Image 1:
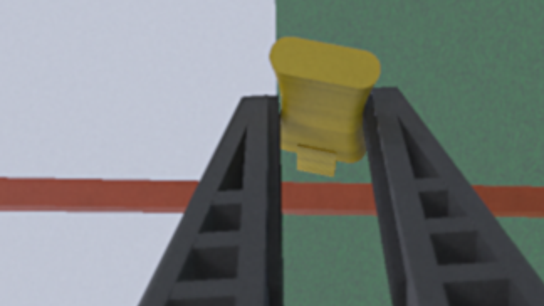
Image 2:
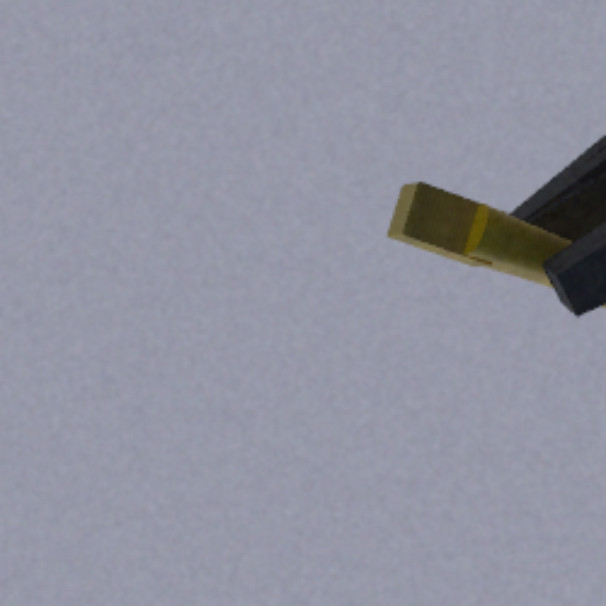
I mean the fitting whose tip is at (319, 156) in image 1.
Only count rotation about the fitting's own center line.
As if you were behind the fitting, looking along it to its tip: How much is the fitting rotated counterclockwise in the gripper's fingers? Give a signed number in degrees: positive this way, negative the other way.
-15
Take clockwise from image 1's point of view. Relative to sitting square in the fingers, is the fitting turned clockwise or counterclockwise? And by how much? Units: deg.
clockwise, 15°
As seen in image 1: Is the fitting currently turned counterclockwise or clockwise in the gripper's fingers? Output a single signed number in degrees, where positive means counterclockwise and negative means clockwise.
-15
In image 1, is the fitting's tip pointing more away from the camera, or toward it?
away
